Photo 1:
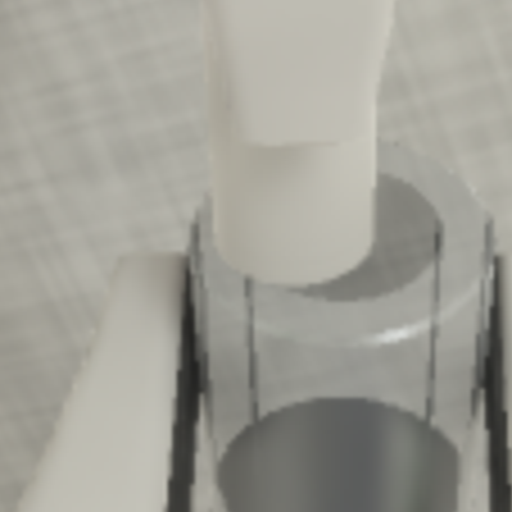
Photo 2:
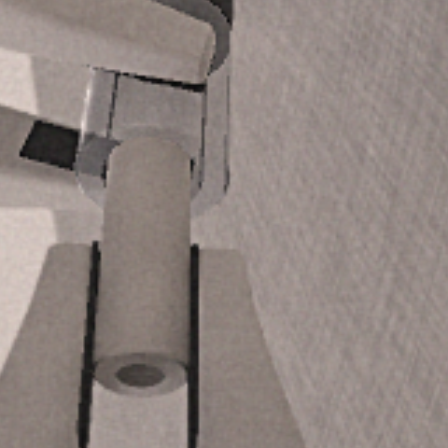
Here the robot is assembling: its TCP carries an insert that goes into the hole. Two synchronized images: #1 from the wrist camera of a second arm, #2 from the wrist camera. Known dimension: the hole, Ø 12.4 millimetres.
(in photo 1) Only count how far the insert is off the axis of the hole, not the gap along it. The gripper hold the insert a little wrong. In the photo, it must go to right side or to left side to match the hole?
Right side
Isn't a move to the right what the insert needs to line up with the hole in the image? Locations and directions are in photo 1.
Yes
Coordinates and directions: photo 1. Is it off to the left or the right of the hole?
left
